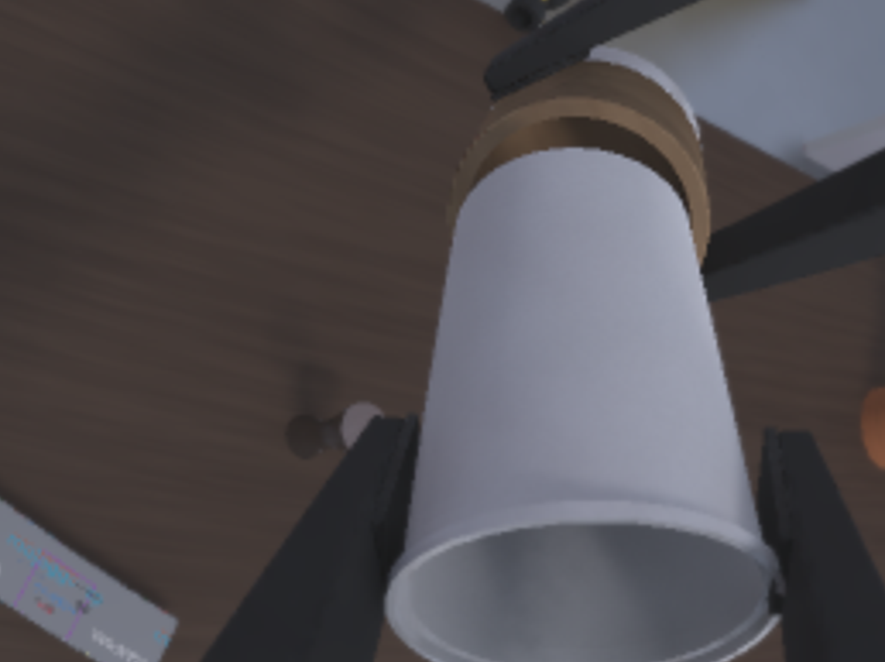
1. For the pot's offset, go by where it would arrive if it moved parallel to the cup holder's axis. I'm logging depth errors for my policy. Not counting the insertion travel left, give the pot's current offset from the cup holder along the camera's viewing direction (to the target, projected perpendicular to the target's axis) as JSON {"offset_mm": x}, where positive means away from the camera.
{"offset_mm": -4}
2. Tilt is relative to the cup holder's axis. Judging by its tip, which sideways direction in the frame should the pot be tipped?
Right
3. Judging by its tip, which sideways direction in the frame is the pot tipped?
Left
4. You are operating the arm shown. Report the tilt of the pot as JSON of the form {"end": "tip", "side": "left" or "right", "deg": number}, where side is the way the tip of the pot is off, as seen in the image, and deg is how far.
{"end": "tip", "side": "left", "deg": 8.2}
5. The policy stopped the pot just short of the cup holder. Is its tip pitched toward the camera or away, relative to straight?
Its tip is pitched toward the camera.
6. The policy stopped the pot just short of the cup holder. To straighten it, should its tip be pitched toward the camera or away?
Its tip should be pitched away from the camera.
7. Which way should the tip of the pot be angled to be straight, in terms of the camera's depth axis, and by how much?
Away from the camera, 16.7°
